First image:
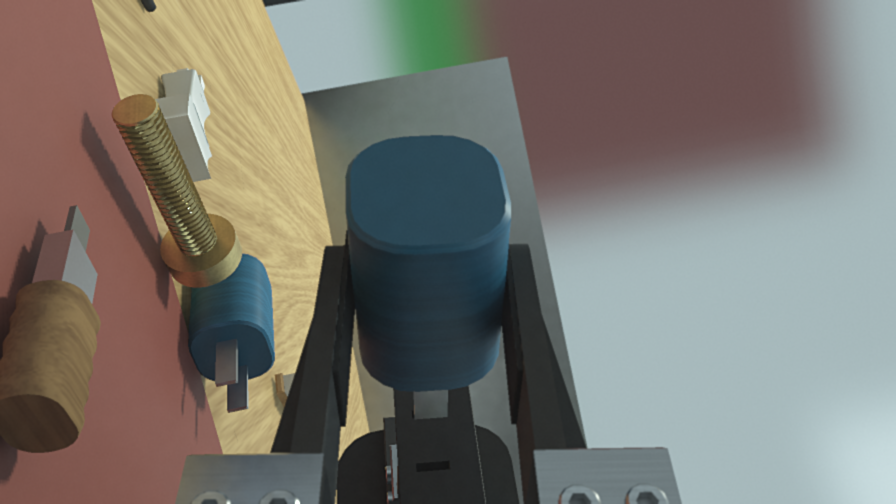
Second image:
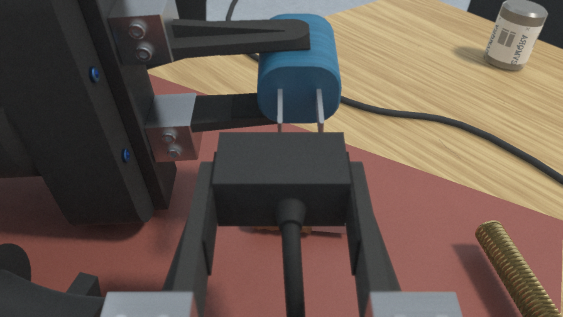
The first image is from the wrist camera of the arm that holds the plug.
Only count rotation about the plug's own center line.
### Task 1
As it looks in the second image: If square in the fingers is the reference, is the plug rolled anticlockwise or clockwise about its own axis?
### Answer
Clockwise
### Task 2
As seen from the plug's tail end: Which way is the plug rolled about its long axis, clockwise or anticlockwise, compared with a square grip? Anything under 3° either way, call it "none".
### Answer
Anticlockwise
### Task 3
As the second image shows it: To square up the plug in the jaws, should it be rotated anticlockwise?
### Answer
Yes
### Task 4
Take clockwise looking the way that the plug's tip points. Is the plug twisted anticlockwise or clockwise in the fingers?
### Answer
Anticlockwise
